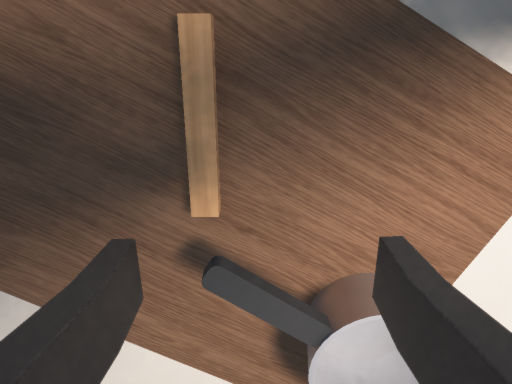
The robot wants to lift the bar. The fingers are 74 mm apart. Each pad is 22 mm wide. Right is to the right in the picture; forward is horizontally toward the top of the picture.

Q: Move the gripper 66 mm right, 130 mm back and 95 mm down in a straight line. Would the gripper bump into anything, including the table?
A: No
